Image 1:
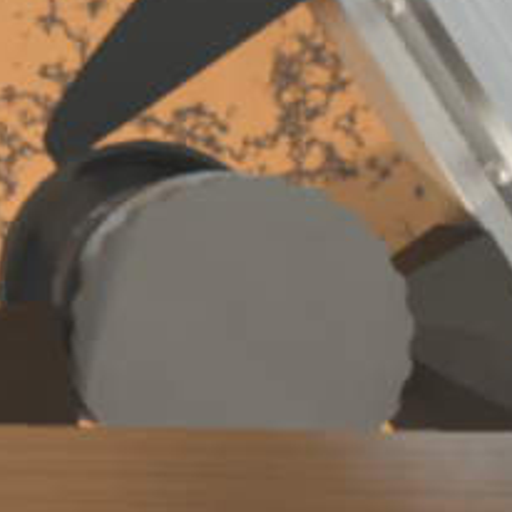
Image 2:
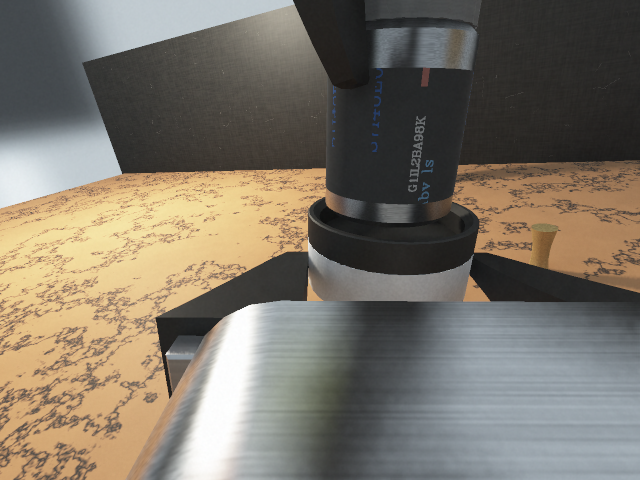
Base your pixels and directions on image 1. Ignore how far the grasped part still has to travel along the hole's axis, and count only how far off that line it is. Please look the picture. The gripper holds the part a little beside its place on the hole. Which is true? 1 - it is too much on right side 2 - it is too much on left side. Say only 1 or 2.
1
